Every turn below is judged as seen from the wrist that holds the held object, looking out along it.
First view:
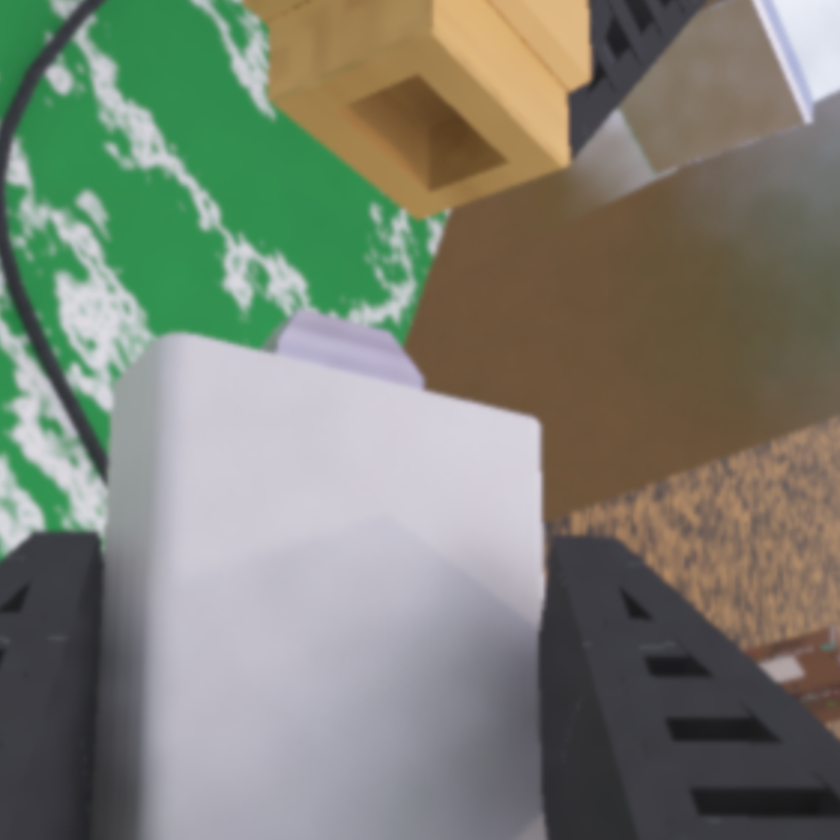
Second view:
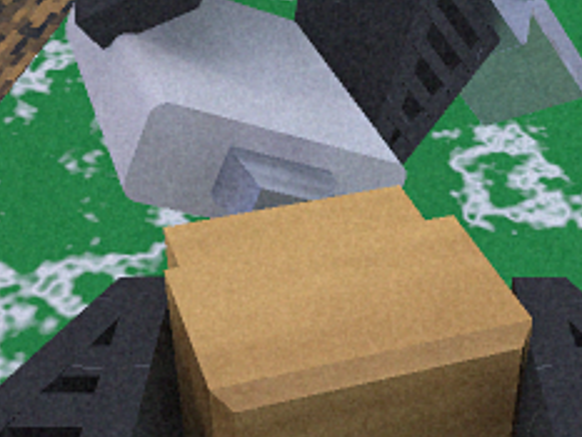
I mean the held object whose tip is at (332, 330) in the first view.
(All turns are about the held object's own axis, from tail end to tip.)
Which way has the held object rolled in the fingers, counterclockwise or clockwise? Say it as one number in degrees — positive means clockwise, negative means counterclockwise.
28

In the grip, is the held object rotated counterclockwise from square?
no
